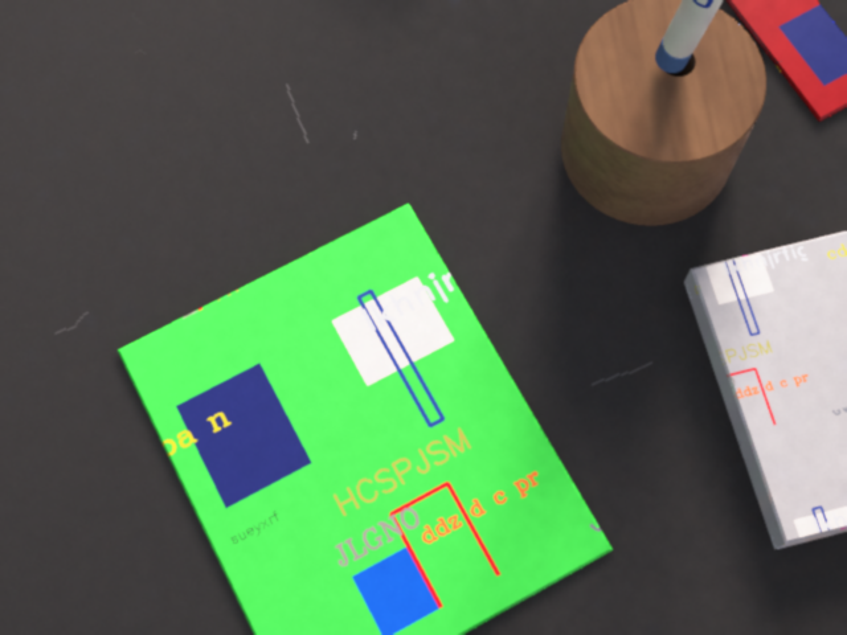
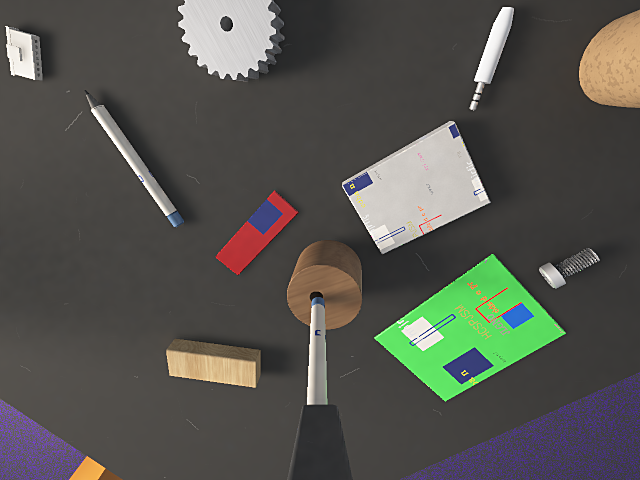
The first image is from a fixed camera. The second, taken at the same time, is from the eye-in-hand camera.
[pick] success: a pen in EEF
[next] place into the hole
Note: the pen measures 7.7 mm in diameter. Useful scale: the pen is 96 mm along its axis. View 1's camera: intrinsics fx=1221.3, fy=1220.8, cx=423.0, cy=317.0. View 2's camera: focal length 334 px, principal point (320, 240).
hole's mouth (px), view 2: (316, 297)

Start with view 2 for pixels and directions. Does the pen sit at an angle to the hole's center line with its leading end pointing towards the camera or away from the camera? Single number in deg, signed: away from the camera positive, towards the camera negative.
6

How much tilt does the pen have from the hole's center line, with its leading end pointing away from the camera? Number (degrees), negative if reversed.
6
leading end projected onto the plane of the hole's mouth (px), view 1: (669, 63)
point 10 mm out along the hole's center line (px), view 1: (685, 38)
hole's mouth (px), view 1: (677, 61)

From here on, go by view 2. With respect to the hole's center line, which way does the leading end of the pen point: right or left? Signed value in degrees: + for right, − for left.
-5
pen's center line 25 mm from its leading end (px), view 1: (695, 12)
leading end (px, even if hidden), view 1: (670, 59)
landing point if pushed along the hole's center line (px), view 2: (318, 300)
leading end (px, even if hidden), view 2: (318, 301)

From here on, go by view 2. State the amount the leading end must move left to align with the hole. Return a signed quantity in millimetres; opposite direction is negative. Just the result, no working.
1.5

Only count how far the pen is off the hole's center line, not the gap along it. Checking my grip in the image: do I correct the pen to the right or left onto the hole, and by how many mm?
Left, 1.5 mm

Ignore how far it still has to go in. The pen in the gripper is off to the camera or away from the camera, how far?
Away from the camera, 1.6 mm.

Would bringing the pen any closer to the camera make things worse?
No
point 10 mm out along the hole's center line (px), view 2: (314, 306)
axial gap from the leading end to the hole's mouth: 1.9 mm
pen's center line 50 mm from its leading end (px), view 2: (317, 355)
